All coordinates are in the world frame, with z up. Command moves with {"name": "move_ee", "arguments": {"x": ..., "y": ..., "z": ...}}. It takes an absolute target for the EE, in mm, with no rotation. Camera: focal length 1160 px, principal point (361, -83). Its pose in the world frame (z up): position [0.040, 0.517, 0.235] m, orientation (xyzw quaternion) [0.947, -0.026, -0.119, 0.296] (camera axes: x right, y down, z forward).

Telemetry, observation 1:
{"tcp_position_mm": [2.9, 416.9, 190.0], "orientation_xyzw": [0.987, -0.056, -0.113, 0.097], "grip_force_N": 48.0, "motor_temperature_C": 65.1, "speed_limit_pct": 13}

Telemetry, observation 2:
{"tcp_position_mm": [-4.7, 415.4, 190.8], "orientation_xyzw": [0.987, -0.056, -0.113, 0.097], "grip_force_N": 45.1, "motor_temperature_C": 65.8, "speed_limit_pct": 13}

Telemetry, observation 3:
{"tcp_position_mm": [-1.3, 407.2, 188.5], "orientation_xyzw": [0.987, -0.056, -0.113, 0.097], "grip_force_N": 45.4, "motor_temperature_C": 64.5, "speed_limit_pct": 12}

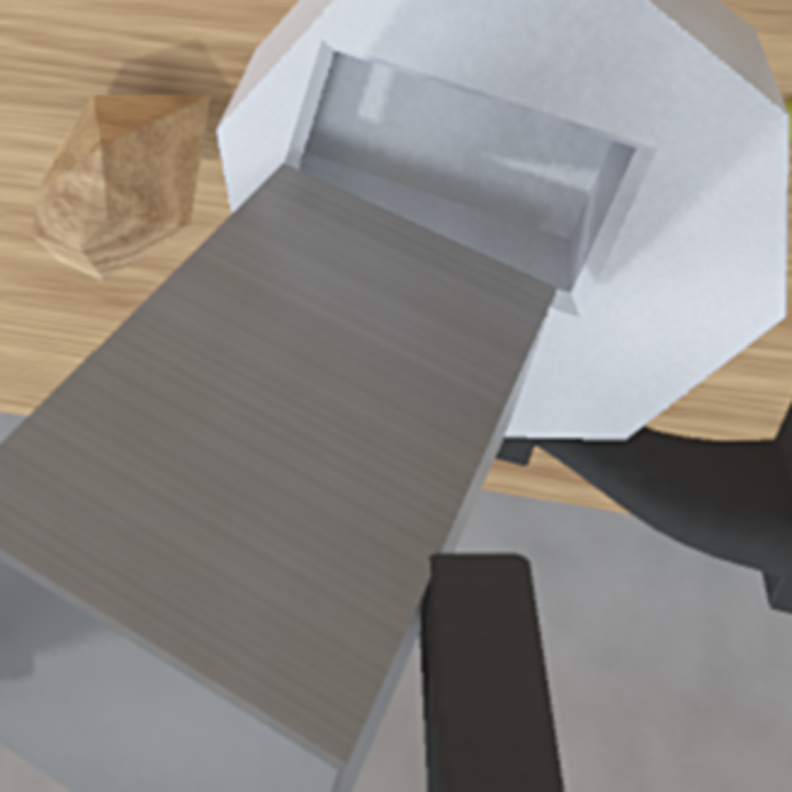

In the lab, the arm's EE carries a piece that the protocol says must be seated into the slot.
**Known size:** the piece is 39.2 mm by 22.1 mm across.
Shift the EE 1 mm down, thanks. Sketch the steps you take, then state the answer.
Now at [-1.3, 407.2, 188.5]
Move by [0.0, 0.0, -1.0]
x: -1.3 + 0.0 = -1.3
y: 407.2 + 0.0 = 407.2
z: 188.5 - 1.0 = 187.5
Final answer: {"name": "move_ee", "arguments": {"x": -1.3, "y": 407.2, "z": 187.5}}
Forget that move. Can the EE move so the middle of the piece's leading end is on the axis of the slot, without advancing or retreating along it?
{"name": "move_ee", "arguments": {"x": 6.0, "y": 415.8, "z": 185.7}}
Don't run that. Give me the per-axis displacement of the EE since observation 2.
[3.4, -8.2, -2.3]
